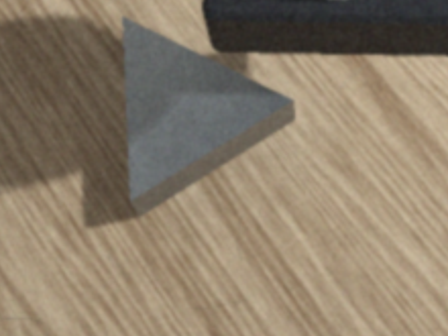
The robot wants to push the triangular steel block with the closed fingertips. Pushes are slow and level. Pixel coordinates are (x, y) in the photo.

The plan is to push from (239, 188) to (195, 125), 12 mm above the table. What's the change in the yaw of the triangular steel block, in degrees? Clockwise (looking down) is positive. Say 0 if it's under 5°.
0
